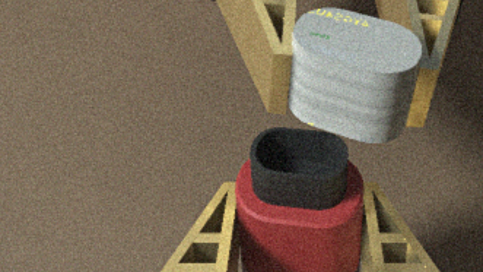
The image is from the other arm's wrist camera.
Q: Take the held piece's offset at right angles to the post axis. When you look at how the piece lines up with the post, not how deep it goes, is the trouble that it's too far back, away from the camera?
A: Yes

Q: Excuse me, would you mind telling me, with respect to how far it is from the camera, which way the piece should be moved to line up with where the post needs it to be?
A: Nearer the camera

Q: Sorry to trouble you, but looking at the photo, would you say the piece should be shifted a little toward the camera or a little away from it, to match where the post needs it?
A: toward

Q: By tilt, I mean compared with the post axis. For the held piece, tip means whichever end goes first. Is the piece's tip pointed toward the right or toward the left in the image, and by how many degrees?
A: Toward the left, 5°

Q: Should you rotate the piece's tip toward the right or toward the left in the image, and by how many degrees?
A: Toward the right, 5°

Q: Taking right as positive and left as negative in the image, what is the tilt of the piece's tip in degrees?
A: -5°

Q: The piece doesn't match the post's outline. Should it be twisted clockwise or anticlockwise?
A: anticlockwise

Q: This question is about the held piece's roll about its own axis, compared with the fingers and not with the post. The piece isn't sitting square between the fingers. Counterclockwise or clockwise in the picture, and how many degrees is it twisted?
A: Clockwise, 19°

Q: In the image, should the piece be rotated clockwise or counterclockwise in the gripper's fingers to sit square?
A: counterclockwise

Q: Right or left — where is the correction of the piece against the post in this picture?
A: Left
